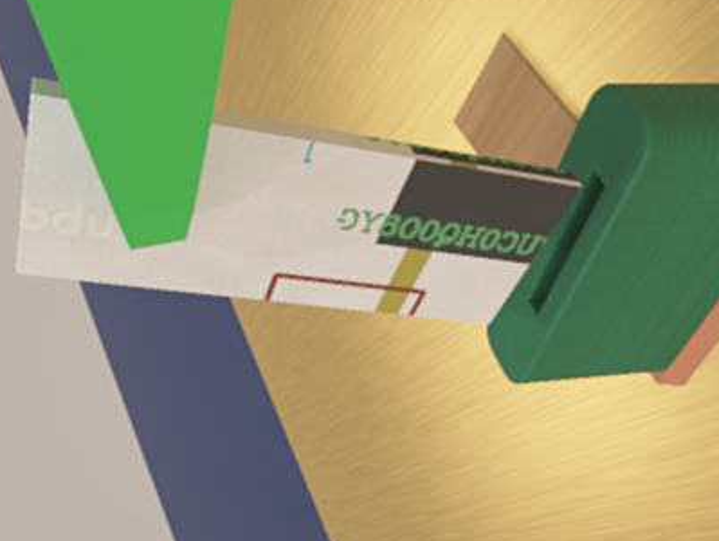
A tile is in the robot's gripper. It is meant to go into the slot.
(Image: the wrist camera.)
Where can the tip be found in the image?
(528, 253)

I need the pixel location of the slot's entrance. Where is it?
(562, 247)

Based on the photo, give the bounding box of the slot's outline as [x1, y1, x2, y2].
[527, 170, 604, 315]

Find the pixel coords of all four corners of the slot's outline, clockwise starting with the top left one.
(592, 170), (604, 185), (536, 315), (527, 299)

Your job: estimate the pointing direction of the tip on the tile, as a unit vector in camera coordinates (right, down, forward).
[0.96, 0.08, 0.28]

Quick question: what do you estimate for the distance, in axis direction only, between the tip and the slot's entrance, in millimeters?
15 mm

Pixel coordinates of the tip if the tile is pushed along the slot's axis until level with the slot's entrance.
(593, 249)

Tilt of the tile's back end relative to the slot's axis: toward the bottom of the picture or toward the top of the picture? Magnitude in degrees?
up, 9 degrees

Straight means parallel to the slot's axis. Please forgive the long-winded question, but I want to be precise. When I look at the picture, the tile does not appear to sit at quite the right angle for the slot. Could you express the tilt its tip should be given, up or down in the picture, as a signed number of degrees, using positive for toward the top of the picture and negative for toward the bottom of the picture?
+9°

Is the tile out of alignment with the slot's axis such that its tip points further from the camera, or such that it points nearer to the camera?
further

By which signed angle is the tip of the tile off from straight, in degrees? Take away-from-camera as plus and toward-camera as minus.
+4°

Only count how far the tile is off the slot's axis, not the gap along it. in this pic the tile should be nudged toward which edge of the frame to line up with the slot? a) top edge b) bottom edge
a

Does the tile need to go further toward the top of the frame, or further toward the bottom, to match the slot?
Further toward the top

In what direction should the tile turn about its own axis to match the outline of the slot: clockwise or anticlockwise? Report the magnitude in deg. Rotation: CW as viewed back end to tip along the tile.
0 degrees

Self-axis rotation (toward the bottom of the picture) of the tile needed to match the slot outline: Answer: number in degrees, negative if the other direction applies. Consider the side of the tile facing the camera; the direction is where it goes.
0

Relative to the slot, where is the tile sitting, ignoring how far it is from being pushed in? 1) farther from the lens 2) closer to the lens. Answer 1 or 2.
2

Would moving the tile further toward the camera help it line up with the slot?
No
